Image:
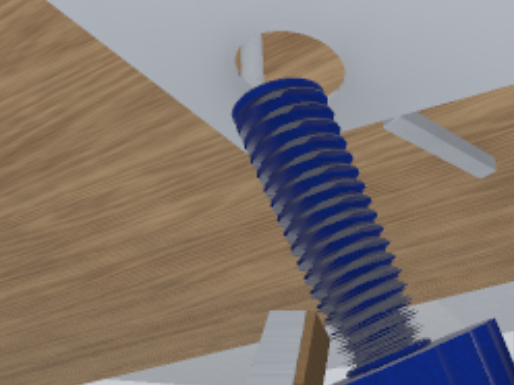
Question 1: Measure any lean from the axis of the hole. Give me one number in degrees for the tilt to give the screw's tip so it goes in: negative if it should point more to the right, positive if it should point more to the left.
-19°
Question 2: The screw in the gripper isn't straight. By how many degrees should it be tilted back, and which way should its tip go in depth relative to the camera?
9°, tip away from the camera
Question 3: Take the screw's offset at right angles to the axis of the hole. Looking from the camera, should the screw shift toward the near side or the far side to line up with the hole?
Near side
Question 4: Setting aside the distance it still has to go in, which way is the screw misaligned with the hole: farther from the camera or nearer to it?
Farther
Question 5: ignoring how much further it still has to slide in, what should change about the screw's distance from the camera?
make it closer
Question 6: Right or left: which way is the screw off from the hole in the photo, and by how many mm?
Left, 3 mm
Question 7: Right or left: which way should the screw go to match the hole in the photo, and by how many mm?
Right, 3 mm
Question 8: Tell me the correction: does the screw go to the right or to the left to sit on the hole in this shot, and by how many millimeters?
To the right, 3 millimeters
